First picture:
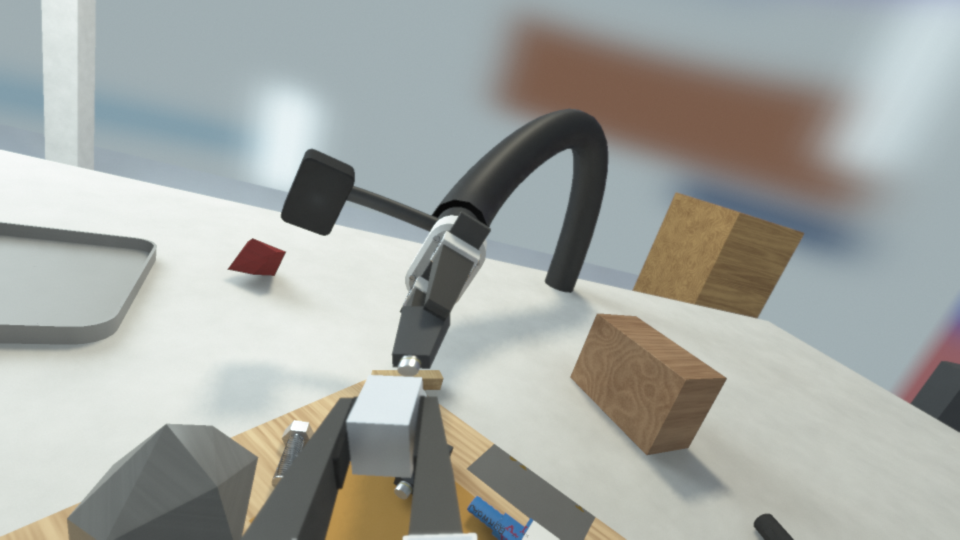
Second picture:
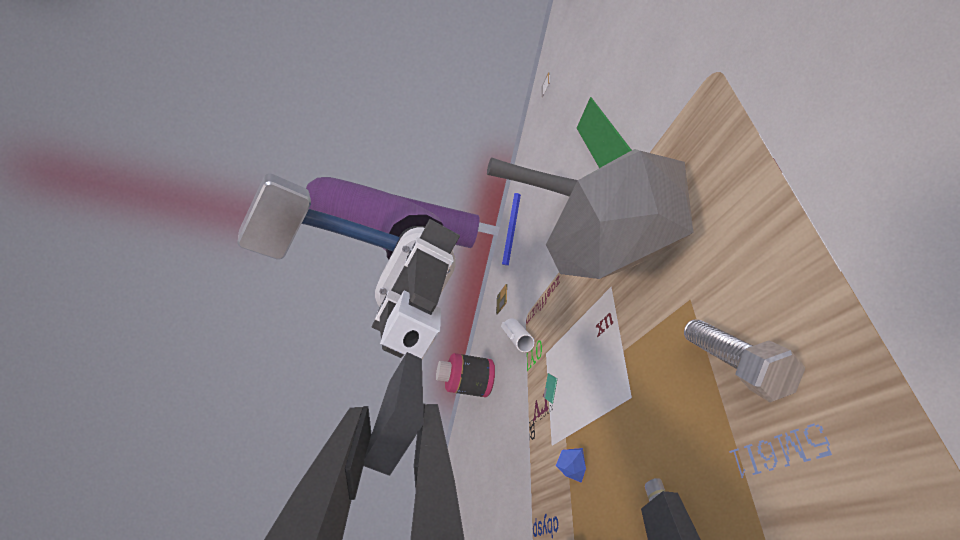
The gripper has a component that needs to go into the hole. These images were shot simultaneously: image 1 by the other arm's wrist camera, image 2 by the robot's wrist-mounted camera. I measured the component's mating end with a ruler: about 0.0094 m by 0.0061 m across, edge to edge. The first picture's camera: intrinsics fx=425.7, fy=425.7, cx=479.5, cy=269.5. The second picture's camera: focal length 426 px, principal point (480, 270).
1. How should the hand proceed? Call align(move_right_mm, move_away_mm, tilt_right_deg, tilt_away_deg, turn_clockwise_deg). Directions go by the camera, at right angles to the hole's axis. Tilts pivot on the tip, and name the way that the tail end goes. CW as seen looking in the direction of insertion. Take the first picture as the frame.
align(0.0, 0.0, 0, 0, 0)
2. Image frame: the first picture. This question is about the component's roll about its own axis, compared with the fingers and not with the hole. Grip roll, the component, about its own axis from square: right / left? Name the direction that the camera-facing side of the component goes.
left
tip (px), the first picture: (407, 370)
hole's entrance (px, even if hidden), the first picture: (397, 400)
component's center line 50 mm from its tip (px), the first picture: (426, 316)
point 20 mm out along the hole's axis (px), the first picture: (407, 370)
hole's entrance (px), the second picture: (411, 338)
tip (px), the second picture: (407, 361)
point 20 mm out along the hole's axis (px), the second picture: (407, 361)
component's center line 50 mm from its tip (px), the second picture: (392, 442)
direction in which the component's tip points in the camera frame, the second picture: [-0.06, -0.35, 0.93]
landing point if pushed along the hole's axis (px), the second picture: (411, 338)
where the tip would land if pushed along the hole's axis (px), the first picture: (397, 400)
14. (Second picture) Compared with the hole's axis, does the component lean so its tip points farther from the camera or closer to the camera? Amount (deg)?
0 deg
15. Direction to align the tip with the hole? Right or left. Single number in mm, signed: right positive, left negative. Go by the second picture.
0.0
